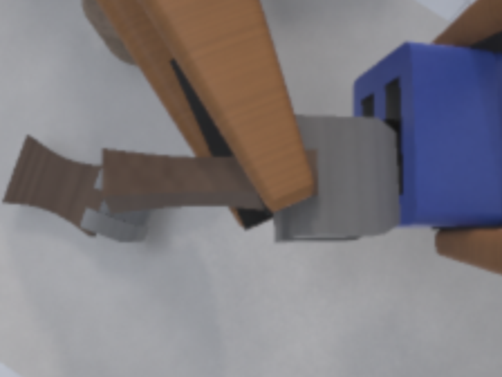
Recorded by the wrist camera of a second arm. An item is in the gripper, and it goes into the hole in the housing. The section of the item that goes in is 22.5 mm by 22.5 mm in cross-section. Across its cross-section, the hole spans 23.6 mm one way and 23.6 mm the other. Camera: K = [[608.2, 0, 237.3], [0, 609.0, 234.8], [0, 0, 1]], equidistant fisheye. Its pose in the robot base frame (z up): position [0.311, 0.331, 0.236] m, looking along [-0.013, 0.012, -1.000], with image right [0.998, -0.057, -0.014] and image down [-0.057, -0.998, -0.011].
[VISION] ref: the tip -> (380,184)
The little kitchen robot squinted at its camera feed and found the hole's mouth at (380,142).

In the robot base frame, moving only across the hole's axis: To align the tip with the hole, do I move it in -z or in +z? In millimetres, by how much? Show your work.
Move down in the image ≈ -8.8 mm, along [-0.07, -0.99, -0.13]
Move away from the camera ≈ 1.8 mm, along [-0.14, 0.14, -0.98]
z: -8.8 × -0.13 + 1.8 × -0.98 = -0.6 mm
Answer: -z, 0.6 mm

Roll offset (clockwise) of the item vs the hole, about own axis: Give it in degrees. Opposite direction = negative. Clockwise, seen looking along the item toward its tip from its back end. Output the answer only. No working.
-4

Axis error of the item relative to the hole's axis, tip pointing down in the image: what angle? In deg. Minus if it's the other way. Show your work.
Tip at (380,184)
50 mm back along its center line: (137,184)
If it were straight, that would be at (138,181)
The difference has a component of 3.1 px down in the image
At about 5.11 px/mm, that's 3.1 / 5.11 = 0.6 mm
Its back end leans asin(0.6 / 50) = 1° that way, so its tip points up in the image
Answer: -1

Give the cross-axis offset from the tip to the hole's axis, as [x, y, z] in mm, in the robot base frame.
[0.4, 9.0, -0.6]

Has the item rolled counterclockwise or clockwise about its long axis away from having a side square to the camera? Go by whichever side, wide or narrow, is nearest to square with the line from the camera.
counterclockwise

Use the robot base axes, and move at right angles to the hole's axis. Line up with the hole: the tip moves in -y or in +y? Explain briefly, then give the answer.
Move down in the image ≈ -8.8 mm, along [-0.07, -0.99, -0.13]
Move away from the camera ≈ 1.8 mm, along [-0.14, 0.14, -0.98]
y: -8.8 × -0.99 + 1.8 × 0.14 = 9.0 mm
Answer: +y

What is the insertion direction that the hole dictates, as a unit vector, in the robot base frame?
[0.99, -0.05, -0.15]

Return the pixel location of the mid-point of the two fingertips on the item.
(275,215)

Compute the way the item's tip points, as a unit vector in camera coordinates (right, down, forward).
[0.99, -0.01, 0.15]

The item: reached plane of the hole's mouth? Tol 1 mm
yes

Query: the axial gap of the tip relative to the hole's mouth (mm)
0.4 mm

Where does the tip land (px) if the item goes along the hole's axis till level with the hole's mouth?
(382,184)
